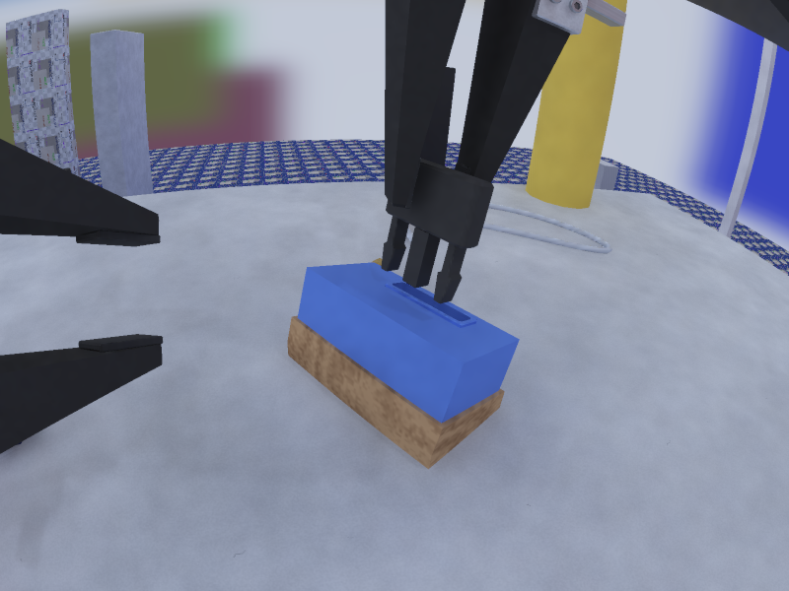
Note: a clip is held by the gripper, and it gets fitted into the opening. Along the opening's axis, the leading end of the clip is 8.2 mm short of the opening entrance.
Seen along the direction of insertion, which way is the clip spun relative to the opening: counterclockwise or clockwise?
It's spun clockwise.
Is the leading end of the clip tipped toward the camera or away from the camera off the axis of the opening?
away
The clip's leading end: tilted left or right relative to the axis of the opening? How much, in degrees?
right, 1 degree
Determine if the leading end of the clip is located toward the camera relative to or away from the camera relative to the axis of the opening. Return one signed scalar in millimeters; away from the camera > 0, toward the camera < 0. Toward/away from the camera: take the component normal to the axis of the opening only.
-10
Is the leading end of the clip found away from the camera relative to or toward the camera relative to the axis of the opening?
toward
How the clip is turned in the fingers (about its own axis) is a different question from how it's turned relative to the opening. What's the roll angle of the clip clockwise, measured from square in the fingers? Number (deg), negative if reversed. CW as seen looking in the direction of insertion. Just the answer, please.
-29
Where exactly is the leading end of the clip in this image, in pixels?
[415, 283]
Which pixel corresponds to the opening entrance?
[430, 300]
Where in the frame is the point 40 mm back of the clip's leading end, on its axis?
[441, 177]
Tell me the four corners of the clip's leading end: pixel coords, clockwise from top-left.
[380, 267], [393, 265], [452, 300], [439, 304]
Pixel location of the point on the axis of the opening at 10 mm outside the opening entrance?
[437, 277]
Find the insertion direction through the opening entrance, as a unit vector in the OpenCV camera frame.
[-0.24, 0.91, 0.34]
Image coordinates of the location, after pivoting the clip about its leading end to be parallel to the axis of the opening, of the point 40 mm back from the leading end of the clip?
[444, 177]
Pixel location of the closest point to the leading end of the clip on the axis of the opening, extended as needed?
[435, 281]
